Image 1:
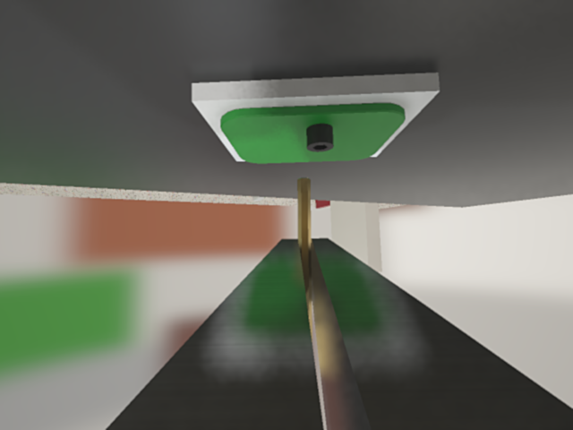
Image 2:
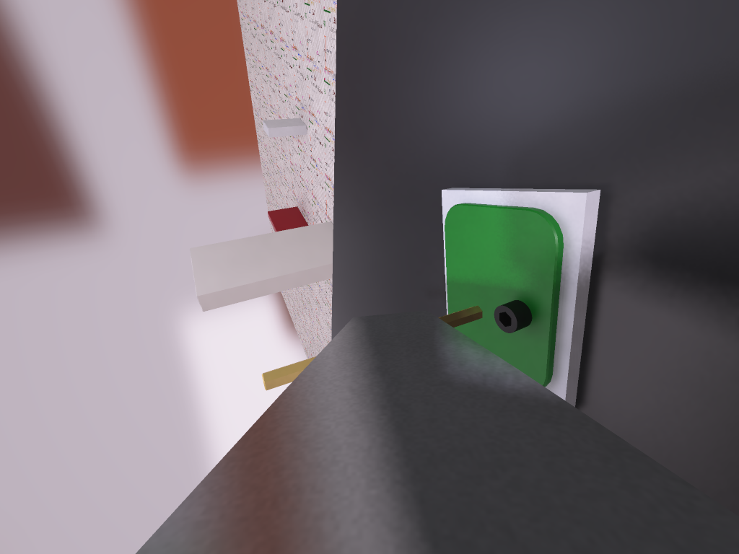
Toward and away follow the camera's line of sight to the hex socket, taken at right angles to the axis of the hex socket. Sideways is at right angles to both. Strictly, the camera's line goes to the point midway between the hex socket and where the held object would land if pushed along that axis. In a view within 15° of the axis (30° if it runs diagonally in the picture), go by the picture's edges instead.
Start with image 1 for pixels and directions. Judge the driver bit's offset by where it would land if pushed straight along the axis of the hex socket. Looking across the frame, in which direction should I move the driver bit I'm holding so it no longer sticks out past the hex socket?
To the right.

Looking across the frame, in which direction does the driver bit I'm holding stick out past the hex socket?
To the left.

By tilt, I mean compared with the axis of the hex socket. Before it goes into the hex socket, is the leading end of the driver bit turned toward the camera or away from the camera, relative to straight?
toward

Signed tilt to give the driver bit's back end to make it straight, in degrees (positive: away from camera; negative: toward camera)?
-2°
